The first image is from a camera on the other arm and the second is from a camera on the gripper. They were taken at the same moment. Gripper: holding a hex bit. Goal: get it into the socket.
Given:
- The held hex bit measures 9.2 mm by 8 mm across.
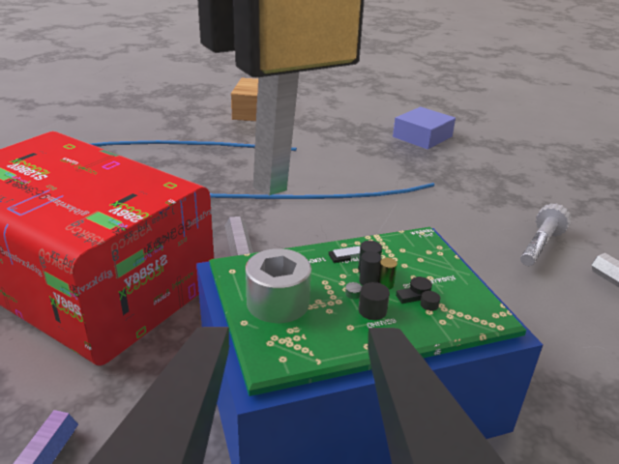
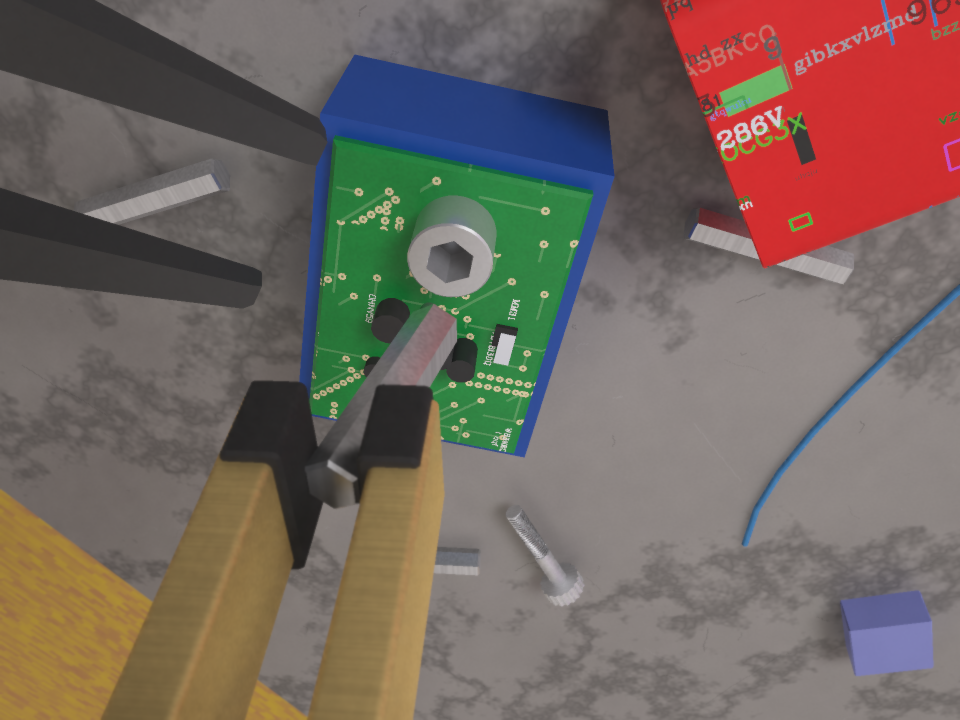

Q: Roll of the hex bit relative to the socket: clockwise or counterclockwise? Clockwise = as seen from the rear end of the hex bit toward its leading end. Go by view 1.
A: counterclockwise
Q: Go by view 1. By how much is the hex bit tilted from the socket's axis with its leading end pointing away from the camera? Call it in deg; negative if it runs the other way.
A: 13
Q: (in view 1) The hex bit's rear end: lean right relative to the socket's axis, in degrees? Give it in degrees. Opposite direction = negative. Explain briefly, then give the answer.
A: Leading end at (270, 184)
20 mm back along its center line: (275, 113)
If it were straight, that would be at (270, 103)
The difference has a component of 5.6 px right
At about 4.63 px/mm, that's 5.6 / 4.63 = 1.2 mm
Its rear end leans asin(1.2 / 20) = 3° that way, so its leading end points left
Answer: 3
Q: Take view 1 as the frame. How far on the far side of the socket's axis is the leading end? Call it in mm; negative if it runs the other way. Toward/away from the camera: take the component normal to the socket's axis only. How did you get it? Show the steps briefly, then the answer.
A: View 1: leading end at (270, 184), socket at (278, 266)
View 2: leading end at (436, 324), socket at (449, 262)
Let g be the gap along the axis, d the offset away from view 1's camera, and s the offset to the right in view 1
s ≈ -2.1 mm
In view 1 it looks 19.4 mm out along the axis: 0.81 g + 0.59 d + 0.01 s = 19.4
In view 2 it looks -0.2 mm across the axis (right is positive): 0.97 d - 0.26 s = -0.2
Solving: g = 24.5 mm, d = -0.8 mm
Answer: -0.8
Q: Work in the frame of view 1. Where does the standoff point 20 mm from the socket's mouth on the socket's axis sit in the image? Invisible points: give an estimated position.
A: (279, 199)
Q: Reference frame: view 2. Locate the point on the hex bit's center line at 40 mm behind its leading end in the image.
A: (339, 475)
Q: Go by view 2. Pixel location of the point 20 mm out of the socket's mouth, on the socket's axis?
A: (438, 320)
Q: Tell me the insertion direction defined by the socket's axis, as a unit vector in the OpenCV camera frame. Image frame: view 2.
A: [0.08, -0.61, 0.79]
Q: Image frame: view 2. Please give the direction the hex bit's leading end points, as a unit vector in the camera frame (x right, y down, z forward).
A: [0.30, -0.55, 0.78]
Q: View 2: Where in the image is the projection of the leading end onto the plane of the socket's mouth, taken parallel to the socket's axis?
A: (450, 252)
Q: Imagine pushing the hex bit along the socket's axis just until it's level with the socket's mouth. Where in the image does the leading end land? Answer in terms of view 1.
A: (270, 268)
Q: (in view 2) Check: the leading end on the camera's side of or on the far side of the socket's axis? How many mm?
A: camera's side, 2.2 mm
